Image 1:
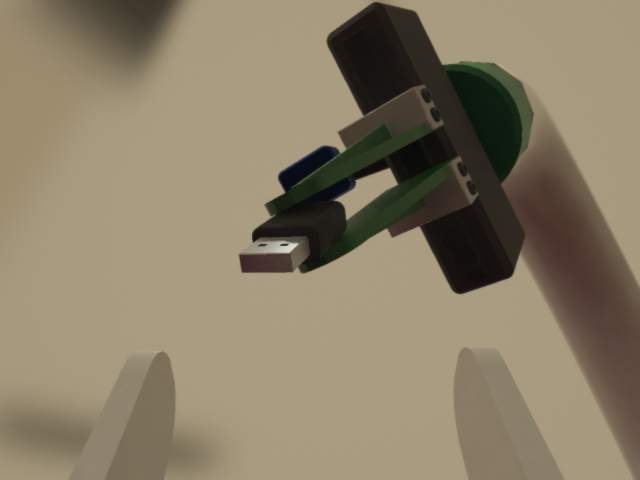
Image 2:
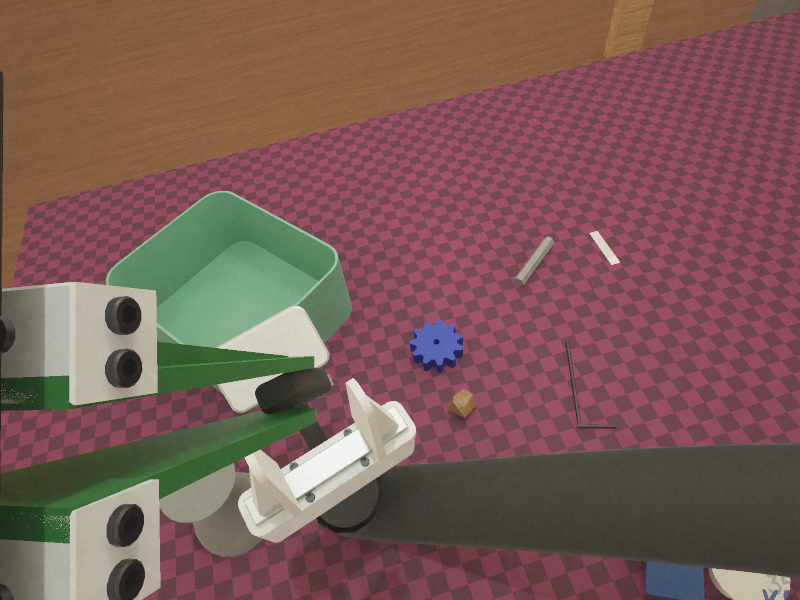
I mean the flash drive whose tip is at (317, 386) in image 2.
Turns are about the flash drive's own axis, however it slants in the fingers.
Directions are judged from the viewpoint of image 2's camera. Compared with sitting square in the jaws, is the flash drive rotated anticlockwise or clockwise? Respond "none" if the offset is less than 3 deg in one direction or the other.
Anticlockwise

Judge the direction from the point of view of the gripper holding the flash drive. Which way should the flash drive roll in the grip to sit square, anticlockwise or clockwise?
Clockwise

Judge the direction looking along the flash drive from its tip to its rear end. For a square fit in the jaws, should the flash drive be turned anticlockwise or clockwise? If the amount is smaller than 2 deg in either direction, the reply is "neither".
Anticlockwise

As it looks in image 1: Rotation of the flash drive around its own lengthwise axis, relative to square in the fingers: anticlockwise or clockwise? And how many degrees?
Clockwise, 23 deg
